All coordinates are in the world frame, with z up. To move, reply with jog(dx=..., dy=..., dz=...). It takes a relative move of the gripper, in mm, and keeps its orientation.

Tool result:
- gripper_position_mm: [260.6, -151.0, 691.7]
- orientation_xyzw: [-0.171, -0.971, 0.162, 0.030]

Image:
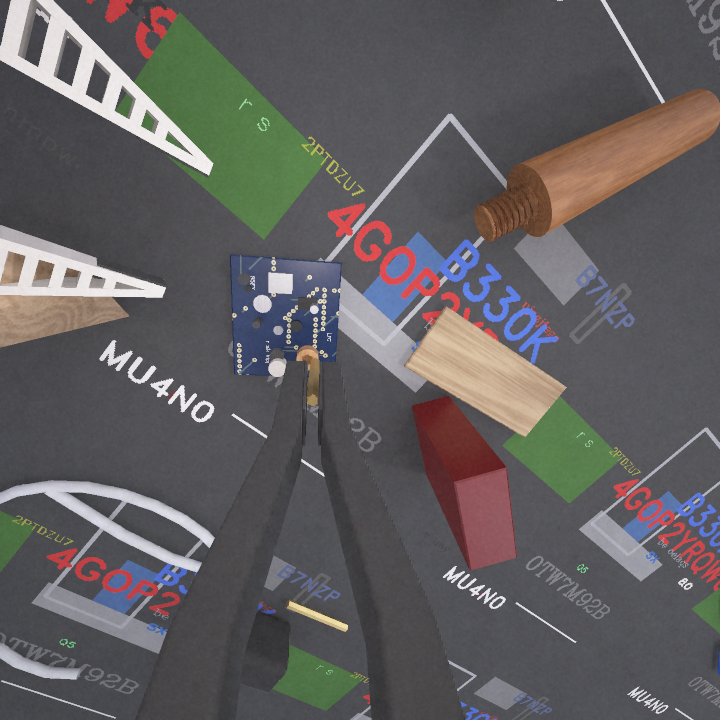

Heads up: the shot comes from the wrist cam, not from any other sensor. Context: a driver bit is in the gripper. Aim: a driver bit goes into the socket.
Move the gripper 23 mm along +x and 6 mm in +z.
jog(dx=23.0, dy=0.0, dz=6.0)
